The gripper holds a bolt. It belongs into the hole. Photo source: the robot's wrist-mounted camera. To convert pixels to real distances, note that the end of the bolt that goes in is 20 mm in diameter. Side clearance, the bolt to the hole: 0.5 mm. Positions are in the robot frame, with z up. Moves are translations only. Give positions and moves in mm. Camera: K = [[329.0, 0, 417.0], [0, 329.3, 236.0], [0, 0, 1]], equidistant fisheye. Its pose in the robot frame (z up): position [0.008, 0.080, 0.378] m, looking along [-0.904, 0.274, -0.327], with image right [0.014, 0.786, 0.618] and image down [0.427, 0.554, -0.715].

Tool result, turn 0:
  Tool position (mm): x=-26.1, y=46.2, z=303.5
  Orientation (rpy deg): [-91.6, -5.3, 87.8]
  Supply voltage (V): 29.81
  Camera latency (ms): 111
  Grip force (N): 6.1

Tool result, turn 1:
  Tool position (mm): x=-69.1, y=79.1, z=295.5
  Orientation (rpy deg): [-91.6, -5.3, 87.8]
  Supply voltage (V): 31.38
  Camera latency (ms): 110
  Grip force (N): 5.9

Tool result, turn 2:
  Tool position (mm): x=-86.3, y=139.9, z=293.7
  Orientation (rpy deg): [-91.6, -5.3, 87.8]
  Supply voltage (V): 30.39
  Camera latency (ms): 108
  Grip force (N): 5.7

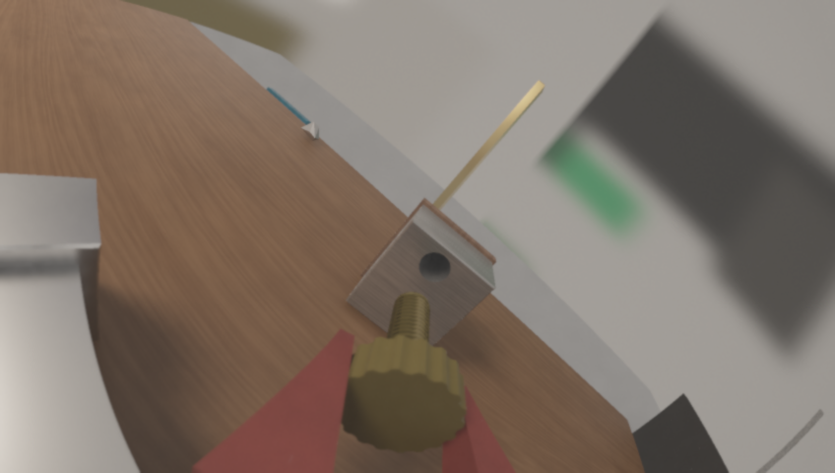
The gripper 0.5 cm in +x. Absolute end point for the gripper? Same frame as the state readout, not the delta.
x=-81.3, y=139.9, z=293.7

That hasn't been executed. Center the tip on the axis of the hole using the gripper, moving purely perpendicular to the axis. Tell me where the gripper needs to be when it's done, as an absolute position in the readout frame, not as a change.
x=-85.8, y=142.3, z=302.5

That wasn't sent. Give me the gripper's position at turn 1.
x=-69.1, y=79.1, z=295.5
